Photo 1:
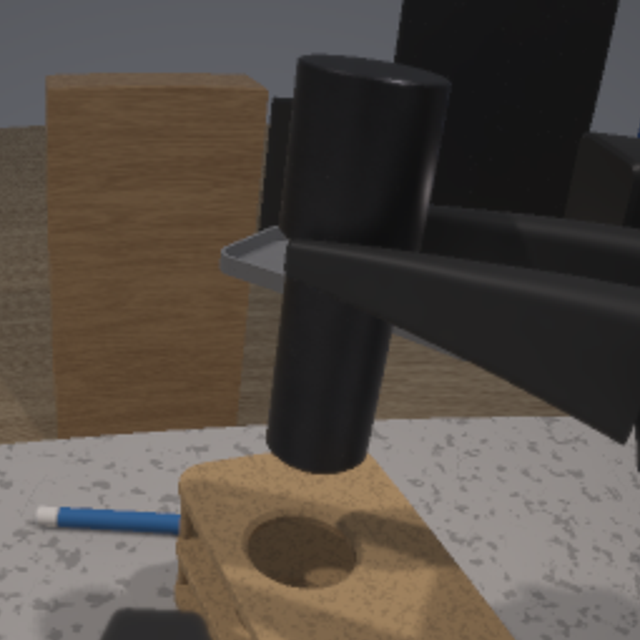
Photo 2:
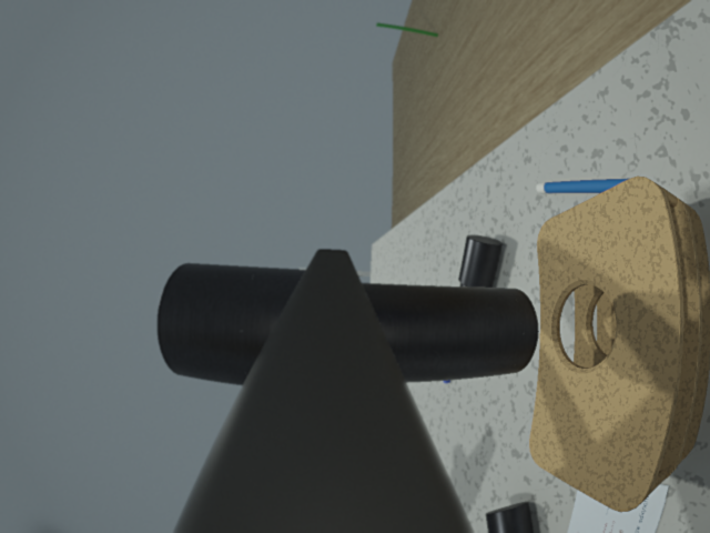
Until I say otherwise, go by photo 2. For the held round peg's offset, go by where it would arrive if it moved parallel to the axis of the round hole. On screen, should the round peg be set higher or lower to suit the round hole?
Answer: lower

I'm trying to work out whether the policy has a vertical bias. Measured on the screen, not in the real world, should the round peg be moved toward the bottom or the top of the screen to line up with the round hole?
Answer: Bottom

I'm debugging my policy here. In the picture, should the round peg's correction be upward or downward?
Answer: Downward
